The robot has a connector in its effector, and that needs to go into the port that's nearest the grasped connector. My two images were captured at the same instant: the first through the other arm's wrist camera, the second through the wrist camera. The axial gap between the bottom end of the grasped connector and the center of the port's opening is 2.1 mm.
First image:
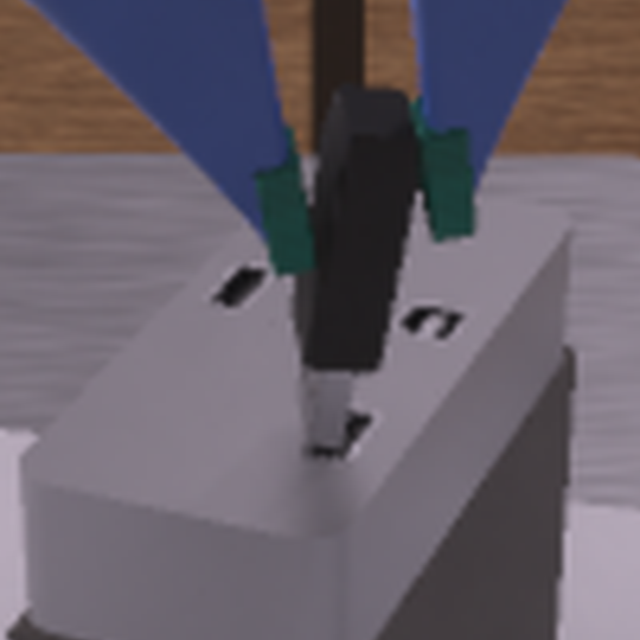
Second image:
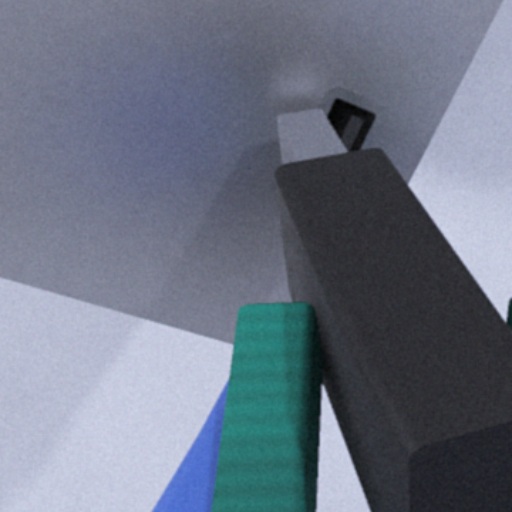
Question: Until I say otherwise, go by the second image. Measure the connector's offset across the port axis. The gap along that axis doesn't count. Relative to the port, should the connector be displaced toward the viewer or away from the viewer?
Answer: Away from the viewer
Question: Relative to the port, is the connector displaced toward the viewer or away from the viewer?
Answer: Toward the viewer
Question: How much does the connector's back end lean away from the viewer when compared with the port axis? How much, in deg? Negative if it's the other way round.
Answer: 7
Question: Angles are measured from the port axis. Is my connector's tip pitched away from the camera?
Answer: No.
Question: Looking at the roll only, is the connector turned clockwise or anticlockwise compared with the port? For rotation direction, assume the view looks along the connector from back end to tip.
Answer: Anticlockwise
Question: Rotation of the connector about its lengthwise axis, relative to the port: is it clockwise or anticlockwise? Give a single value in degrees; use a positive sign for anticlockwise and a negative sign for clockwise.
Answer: 30
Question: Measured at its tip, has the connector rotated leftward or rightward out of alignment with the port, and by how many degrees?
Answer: Leftward, 7°
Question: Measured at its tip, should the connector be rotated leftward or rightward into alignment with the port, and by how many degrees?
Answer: Rightward, 7°
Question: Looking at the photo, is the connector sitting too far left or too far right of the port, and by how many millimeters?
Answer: Too far left, 3 mm
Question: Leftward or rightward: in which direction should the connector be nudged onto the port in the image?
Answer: Rightward
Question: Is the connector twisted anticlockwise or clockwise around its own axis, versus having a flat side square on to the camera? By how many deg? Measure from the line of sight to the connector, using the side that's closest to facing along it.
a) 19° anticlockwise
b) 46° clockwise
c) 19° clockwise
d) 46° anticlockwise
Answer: c
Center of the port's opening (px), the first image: [342, 434]
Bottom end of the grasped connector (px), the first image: [318, 420]
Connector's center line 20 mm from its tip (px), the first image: [344, 287]
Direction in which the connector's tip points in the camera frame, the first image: [-0.13, 0.78, 0.61]
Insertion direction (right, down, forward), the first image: [0.02, 0.84, 0.55]
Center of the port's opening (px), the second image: [332, 157]
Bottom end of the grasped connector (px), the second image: [304, 165]
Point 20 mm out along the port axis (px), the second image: [358, 245]
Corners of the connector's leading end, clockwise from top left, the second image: [275, 114], [321, 107], [330, 211], [289, 220]
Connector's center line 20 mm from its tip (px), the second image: [360, 273]
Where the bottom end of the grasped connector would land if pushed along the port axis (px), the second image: [303, 158]
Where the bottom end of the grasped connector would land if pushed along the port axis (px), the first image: [318, 434]
